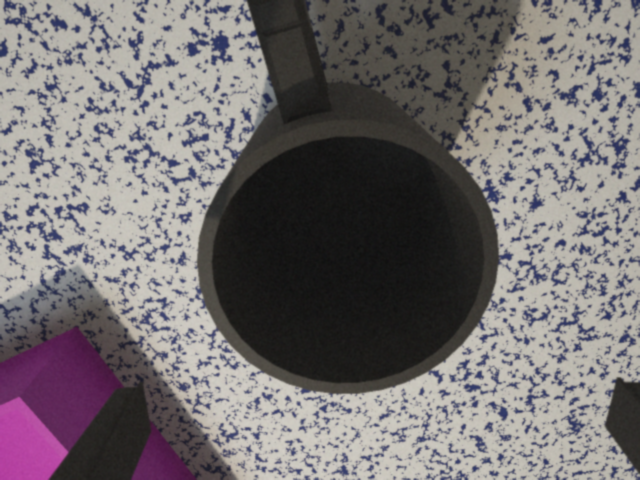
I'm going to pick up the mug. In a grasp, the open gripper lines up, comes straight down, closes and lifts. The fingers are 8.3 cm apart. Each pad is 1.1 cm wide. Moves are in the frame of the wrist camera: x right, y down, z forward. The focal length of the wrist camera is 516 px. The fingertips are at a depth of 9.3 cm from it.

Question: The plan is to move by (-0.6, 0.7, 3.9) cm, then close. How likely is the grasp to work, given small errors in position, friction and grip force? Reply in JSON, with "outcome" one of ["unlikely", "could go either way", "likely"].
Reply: {"outcome": "unlikely"}

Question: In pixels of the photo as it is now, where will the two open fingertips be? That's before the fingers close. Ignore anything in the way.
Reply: (173, 385) and (498, 381)

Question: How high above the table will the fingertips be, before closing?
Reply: 8.7 cm
